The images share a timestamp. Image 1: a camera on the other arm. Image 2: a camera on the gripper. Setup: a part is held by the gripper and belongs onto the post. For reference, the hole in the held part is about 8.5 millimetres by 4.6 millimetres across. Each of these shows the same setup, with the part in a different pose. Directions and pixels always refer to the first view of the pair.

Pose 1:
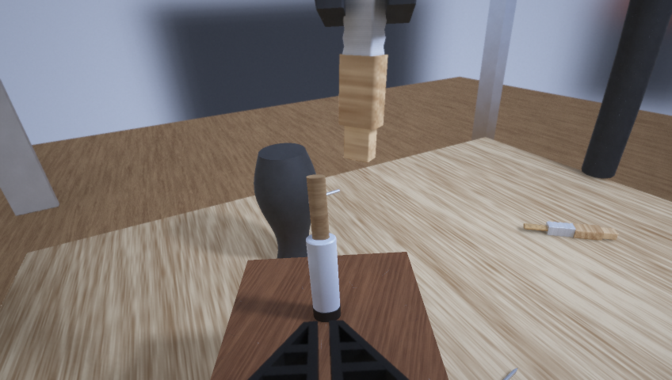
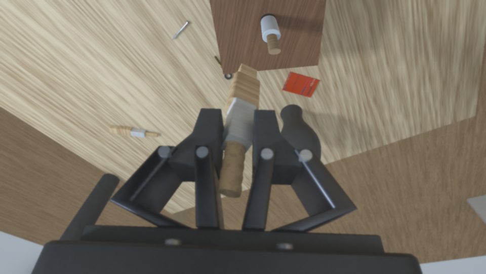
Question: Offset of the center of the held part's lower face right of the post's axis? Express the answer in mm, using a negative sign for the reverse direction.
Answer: 19.5

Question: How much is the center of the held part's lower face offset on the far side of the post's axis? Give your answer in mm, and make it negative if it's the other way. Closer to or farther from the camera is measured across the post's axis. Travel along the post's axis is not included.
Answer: 11.1

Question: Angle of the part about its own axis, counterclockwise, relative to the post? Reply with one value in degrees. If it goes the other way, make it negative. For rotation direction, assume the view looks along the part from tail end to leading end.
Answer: -31

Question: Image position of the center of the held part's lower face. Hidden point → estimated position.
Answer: [359, 158]

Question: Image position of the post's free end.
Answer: [315, 176]

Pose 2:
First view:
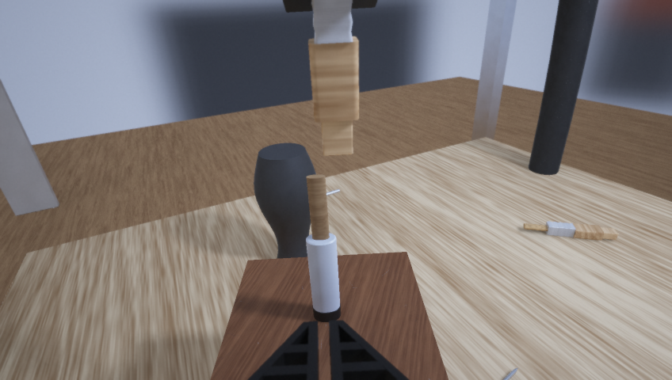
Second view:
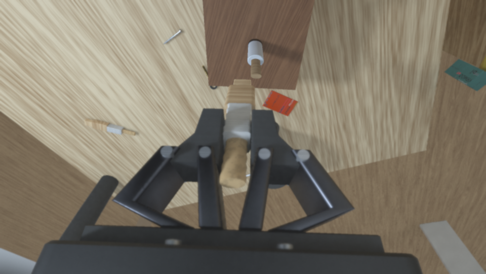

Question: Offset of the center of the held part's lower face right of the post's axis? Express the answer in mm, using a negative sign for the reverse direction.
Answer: 10.0

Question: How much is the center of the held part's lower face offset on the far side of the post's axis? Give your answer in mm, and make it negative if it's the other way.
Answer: 2.6

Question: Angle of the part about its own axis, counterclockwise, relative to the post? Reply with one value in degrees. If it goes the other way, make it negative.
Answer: 2

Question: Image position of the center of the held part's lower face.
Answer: [337, 151]

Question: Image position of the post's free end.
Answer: [315, 176]

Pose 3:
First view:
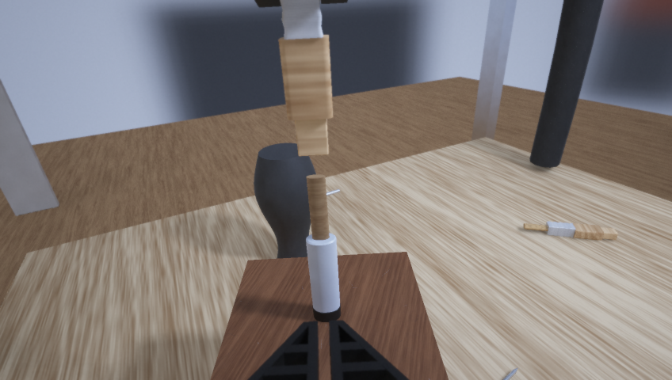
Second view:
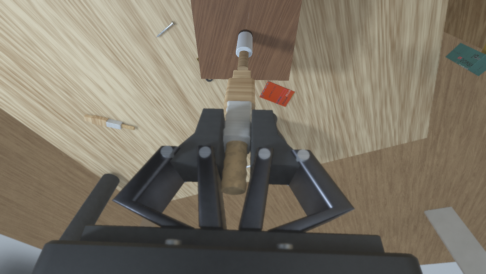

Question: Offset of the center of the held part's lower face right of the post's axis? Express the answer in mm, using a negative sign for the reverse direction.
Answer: 0.0

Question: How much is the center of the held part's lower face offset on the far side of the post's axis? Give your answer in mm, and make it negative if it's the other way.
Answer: 0.0

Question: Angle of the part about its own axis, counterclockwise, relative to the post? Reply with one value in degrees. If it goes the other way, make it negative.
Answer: 0

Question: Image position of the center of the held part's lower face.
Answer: [313, 152]

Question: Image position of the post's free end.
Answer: [315, 176]

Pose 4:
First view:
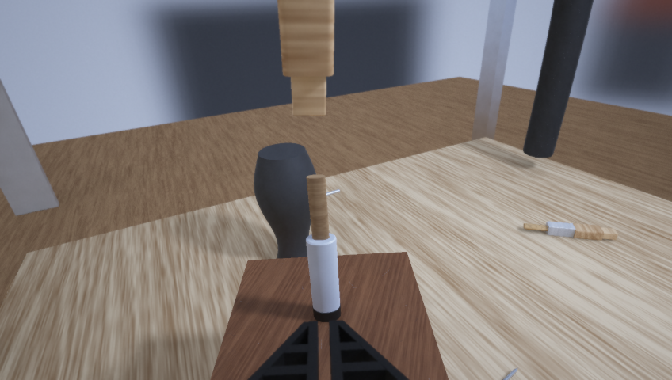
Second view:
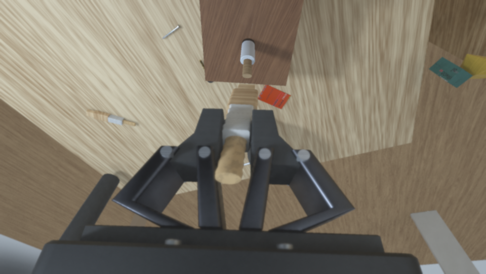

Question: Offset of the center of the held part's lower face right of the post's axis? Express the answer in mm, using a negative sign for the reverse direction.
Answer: -0.4

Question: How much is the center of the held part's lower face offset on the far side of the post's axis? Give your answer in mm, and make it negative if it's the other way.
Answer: -3.3

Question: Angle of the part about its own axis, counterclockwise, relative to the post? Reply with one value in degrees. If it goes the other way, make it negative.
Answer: 2

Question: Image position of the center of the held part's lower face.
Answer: [309, 110]

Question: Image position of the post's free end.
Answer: [315, 176]

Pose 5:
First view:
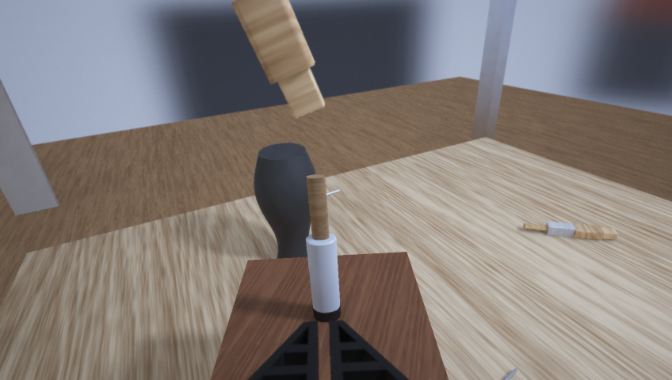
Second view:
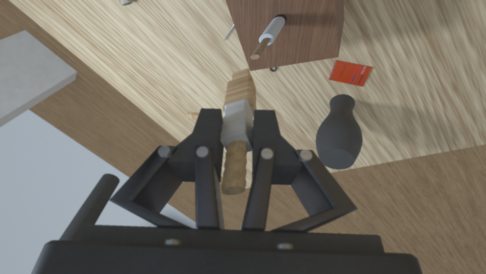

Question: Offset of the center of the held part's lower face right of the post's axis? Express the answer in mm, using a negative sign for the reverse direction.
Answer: 0.0

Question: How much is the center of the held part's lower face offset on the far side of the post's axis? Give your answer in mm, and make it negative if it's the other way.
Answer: 0.0

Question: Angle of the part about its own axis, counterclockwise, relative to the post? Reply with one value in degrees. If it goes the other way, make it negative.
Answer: 0

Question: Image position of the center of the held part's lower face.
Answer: [310, 110]

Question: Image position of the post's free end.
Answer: [315, 176]

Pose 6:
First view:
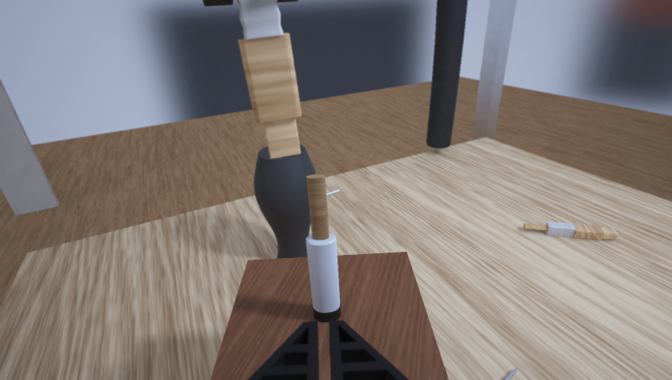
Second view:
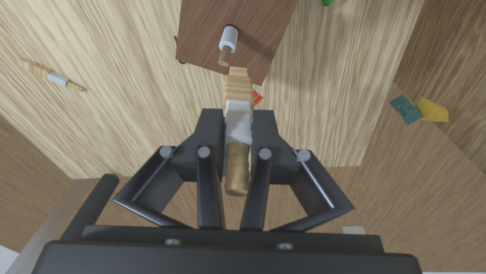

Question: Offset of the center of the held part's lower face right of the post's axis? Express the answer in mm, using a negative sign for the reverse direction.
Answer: -11.7

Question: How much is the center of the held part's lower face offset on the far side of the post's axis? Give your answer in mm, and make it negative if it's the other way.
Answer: -1.5

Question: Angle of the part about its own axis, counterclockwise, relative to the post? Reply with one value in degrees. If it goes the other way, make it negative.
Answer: 11

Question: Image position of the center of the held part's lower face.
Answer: [284, 153]

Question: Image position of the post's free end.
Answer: [315, 176]
